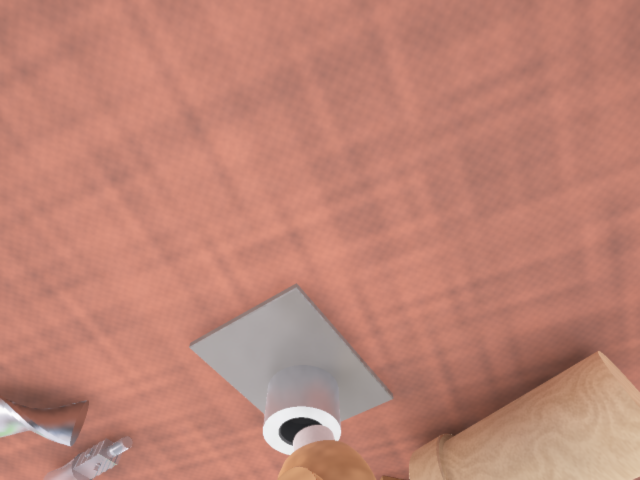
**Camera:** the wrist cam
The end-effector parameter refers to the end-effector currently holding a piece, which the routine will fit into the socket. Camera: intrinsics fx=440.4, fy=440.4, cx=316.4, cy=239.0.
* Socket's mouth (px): [301, 432]
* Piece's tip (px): [313, 438]
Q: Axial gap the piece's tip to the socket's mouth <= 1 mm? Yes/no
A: No
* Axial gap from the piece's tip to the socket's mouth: 6.4 mm
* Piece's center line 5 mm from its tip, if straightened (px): [313, 458]
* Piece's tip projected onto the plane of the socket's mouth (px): [313, 415]
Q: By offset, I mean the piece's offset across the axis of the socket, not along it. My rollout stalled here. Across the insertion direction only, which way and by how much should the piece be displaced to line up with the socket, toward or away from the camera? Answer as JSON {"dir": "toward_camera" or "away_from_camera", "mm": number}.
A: {"dir": "away_from_camera", "mm": 6.9}
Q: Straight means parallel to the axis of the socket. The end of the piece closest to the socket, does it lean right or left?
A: It leans left.
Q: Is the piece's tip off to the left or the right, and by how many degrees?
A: The left, 11°
